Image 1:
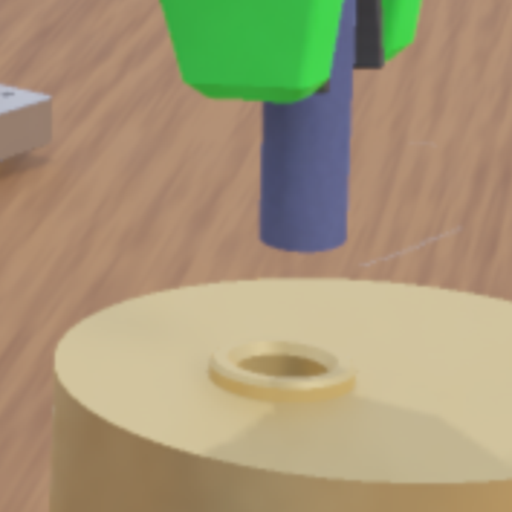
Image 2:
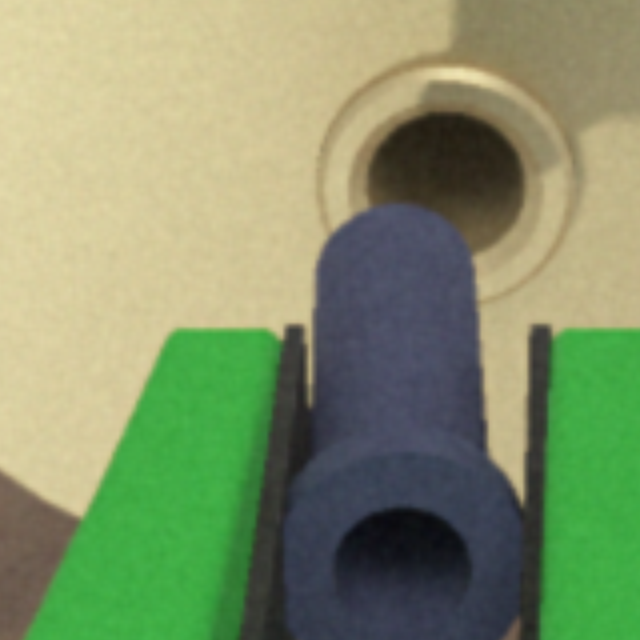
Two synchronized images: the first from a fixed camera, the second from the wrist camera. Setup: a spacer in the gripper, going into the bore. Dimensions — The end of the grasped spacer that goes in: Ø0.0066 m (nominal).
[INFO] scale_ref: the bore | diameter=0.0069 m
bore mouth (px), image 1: (283, 359)
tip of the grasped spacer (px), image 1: (302, 237)
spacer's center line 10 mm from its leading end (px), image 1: (306, 107)
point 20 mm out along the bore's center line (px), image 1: (300, 97)
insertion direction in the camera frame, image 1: [-0.05, 0.90, 0.43]
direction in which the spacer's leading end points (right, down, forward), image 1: [-0.02, 0.88, 0.48]
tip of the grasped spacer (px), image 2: (395, 279)
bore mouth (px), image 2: (445, 193)
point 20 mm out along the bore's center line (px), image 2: (423, 405)
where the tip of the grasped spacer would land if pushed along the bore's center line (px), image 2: (406, 190)
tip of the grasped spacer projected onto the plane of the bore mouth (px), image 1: (294, 354)
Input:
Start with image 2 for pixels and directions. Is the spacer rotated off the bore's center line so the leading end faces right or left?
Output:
left
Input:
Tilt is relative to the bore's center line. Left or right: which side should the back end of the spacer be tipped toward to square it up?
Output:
Left
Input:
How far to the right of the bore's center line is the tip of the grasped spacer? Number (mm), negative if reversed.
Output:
-1.7
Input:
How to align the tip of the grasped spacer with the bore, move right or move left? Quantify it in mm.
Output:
right, 1.7 mm
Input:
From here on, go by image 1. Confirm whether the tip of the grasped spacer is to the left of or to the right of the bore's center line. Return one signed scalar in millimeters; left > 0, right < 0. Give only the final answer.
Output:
-0.8
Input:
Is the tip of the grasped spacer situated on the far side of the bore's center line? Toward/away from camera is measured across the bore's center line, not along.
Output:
yes
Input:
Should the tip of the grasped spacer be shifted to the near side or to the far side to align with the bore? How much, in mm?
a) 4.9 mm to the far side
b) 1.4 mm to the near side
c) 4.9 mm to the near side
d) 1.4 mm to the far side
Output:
b
